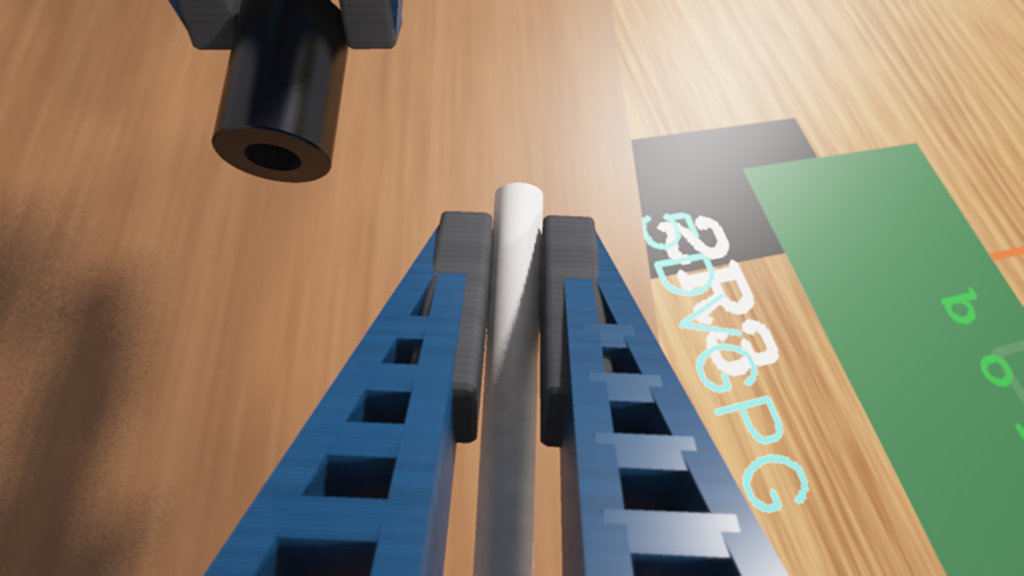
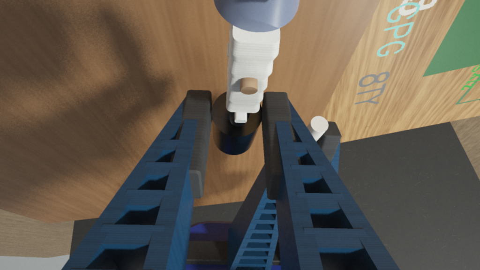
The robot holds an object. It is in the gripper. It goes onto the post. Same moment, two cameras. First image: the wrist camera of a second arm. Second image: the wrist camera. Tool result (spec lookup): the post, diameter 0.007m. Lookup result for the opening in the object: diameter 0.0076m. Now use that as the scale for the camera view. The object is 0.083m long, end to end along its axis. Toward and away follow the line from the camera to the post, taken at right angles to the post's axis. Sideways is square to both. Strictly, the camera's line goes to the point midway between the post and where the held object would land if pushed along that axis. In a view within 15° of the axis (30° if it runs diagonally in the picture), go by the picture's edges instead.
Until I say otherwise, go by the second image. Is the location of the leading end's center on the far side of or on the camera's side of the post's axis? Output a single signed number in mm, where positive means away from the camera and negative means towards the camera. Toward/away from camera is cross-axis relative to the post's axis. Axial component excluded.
-20.6
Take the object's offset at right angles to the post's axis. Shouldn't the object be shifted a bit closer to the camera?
No
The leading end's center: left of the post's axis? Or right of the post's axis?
left
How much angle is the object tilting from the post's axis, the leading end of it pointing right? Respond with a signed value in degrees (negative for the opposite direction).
-2
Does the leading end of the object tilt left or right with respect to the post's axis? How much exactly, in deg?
left, 2°
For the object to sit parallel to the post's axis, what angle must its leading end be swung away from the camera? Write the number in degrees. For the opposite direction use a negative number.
-4
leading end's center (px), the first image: [272, 157]
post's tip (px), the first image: [518, 195]
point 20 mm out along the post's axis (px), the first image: [523, 84]
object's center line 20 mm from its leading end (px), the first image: [294, 36]
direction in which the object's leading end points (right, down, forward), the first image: [-0.04, 0.95, -0.30]
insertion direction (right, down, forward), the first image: [-0.04, 0.93, -0.37]
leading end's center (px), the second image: [233, 135]
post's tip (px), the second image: [319, 124]
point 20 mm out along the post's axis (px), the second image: [339, 99]
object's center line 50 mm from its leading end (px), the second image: [245, 63]
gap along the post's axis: 0.6 mm
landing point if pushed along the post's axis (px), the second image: [233, 136]
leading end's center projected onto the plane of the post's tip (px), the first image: [272, 161]
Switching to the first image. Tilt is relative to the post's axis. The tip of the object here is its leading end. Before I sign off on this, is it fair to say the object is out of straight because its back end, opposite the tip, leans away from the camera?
No
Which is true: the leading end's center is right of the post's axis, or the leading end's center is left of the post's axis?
left
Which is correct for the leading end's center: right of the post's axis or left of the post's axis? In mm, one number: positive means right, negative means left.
-34.4
